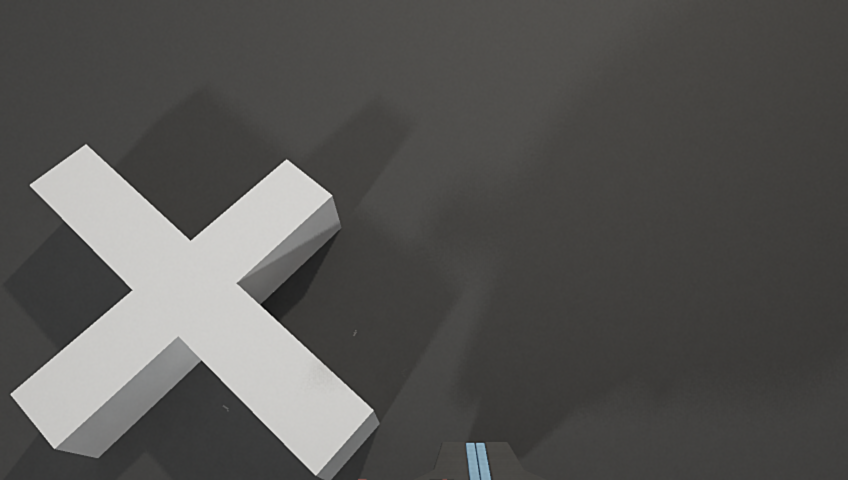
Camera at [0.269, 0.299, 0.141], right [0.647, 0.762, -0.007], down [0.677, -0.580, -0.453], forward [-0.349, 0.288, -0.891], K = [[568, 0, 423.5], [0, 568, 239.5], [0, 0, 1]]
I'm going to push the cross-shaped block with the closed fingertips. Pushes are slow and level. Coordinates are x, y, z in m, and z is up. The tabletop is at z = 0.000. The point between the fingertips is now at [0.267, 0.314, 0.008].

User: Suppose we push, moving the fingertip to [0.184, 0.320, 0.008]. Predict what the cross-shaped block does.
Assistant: It slides, and turns counterclockwise by about 20° (seen from above).
